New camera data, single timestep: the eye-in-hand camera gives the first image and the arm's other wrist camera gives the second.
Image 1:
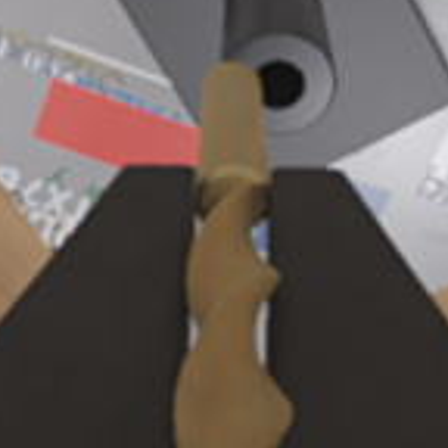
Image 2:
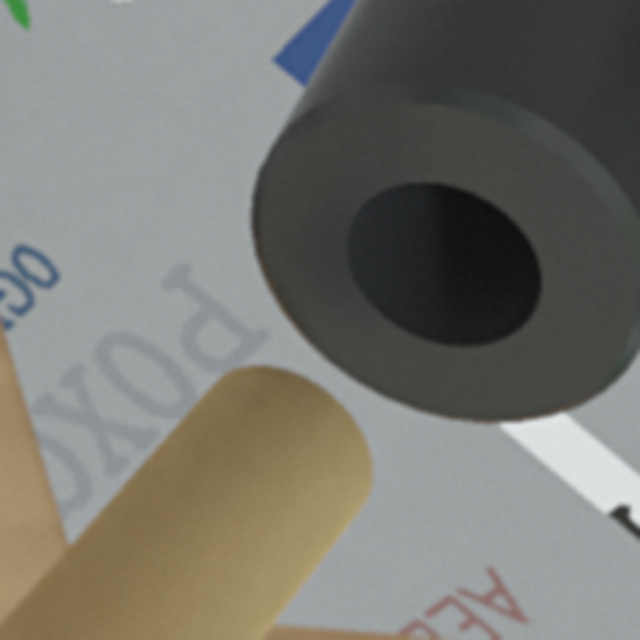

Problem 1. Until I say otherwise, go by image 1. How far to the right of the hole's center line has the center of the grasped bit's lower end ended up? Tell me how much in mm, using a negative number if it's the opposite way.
-4.2
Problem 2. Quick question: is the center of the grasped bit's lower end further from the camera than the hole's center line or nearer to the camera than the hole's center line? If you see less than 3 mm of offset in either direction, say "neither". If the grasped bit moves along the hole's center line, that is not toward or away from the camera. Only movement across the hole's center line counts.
neither
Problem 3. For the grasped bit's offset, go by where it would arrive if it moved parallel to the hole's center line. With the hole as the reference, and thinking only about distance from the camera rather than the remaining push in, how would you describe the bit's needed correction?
Further from the camera
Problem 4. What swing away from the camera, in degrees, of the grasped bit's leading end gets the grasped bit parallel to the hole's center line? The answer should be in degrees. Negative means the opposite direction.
-8.2
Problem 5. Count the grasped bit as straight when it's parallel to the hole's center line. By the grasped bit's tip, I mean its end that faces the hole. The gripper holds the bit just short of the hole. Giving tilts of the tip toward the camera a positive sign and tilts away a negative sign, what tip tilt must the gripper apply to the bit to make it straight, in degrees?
+8.2°
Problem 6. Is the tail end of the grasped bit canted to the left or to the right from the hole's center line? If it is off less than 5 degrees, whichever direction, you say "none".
none
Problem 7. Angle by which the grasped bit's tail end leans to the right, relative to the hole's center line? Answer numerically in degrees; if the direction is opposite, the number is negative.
1.3
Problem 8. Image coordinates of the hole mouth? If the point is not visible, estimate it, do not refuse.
(278, 85)
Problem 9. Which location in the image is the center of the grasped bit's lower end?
(231, 86)
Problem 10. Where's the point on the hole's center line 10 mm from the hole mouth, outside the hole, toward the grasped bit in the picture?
(281, 136)
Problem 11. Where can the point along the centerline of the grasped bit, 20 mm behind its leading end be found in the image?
(232, 172)
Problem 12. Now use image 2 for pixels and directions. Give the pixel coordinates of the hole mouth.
(442, 265)
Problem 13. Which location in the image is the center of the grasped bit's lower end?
(293, 437)
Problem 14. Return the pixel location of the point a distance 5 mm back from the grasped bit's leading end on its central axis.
(209, 539)
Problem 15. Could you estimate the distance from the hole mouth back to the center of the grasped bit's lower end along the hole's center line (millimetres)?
4.0 mm
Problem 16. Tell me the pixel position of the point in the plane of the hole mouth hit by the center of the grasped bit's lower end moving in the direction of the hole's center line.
(337, 350)
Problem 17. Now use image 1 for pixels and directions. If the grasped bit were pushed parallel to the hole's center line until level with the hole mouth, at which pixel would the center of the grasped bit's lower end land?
(232, 68)
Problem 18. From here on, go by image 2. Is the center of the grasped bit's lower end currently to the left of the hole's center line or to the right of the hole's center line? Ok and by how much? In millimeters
Left, 1.5 mm
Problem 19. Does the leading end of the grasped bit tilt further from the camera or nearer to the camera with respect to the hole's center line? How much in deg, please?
Further, 0.6 degrees
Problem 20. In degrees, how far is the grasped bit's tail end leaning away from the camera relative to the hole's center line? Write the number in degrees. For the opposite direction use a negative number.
-0.6
